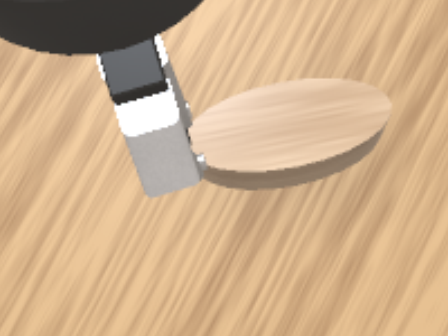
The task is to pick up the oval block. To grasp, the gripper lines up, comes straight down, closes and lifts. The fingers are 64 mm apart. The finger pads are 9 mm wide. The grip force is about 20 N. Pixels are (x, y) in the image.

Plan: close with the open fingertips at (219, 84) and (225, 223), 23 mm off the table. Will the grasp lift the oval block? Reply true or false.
true
